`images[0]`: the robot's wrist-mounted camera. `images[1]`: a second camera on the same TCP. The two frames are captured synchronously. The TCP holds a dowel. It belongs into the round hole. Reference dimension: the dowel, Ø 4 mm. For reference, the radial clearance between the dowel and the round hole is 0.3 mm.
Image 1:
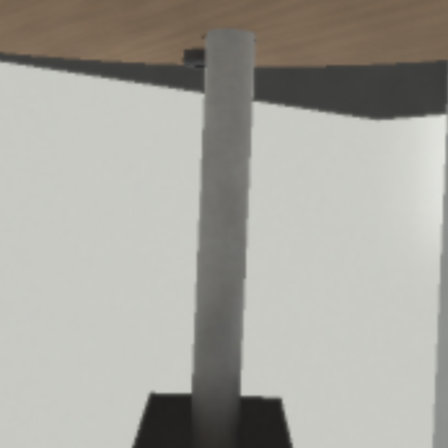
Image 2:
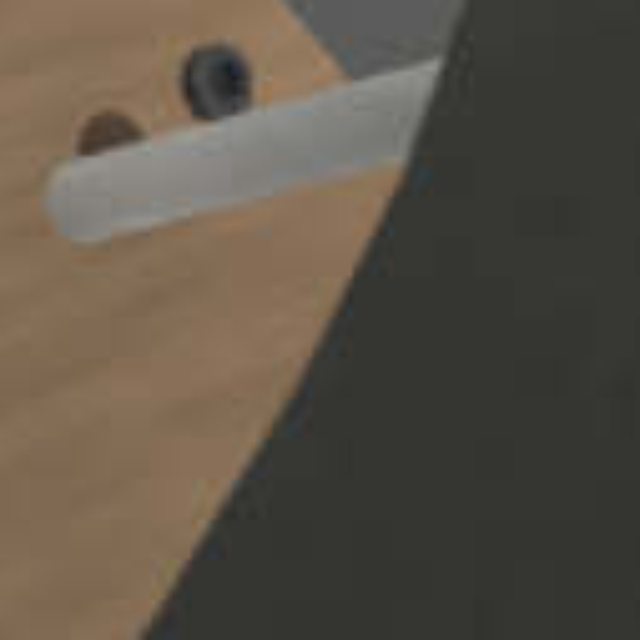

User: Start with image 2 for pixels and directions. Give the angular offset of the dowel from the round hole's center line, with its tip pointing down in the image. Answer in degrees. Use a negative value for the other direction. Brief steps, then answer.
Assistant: Tip at (78, 201)
20 mm back along its center line: (375, 122)
If it were straight, that would be at (374, 123)
The difference has a component of 0.5 px up in the image
At about 22.13 px/mm, that's 0.5 / 22.13 = 0.0 mm
Its tail end leans asin(0.0 / 20) = 0° that way
Answer: 0
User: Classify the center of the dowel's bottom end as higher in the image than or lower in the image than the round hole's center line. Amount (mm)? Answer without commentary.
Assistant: lower, 1.7 mm
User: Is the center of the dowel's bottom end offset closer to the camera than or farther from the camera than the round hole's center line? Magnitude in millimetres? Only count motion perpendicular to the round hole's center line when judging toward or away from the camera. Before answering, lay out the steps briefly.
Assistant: Image 2: tip at (78, 201), round hole at (114, 157)
Image 1: tip at (231, 33), round hole at (228, 38)
Let g be the gap along the axis, d the offset away from image 2's camera, and s the offset downward in image 2
s ≈ 1.7 mm
In image 2 it looks -2.1 mm out along the axis: 0.67 g + 0.74 d - 0.01 s = -2.1
In image 1 it looks -0.4 mm out along the axis: 0.98 g + 0.15 d - 0.09 s = -0.4
Solving: g = 0.2 mm, d = -3.0 mm
Answer: closer, 3.0 mm
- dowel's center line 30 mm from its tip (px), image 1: (215, 400)
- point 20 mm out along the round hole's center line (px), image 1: (218, 276)
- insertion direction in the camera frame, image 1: [0.04, -1.00, -0.01]
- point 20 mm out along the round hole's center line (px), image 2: (406, 77)
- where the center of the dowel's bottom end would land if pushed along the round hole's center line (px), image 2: (76, 202)
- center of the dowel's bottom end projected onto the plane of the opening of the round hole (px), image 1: (231, 31)
